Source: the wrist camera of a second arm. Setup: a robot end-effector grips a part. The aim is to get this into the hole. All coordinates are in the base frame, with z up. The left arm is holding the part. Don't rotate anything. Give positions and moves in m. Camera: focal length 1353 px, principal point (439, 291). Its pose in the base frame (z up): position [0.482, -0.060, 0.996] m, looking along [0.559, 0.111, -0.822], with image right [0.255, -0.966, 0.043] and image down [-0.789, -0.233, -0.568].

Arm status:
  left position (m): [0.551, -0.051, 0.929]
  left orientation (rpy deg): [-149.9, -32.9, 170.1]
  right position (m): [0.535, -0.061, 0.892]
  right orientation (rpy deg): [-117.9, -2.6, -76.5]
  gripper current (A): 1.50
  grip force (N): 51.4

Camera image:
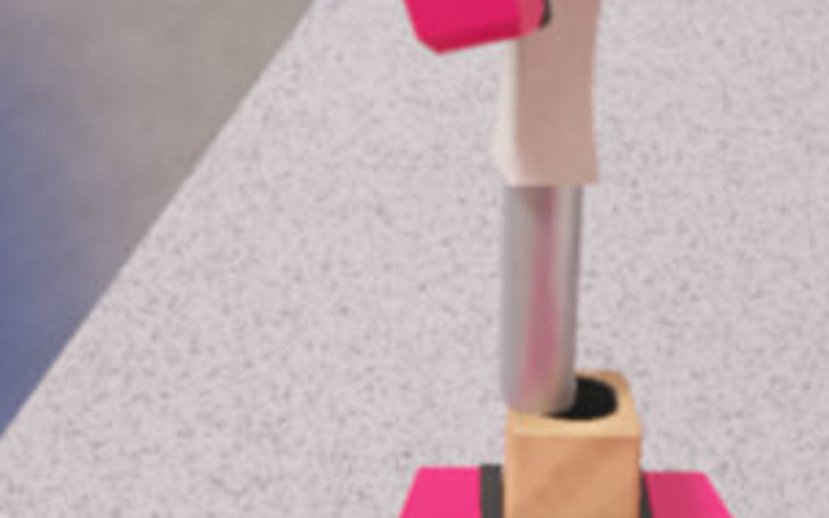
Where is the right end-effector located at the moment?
[0.535, -0.061, 0.892]
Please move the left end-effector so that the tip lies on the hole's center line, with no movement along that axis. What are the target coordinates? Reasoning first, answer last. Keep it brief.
Now at [0.551, -0.051, 0.929]
Move by [0.001, -0.003, 0.000]
x: 0.551 + 0.001 = 0.552
y: -0.051 - 0.003 = -0.054
z: 0.929 + 0.000 = 0.929
Final answer: [0.552, -0.054, 0.929]
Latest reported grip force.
51.4 N
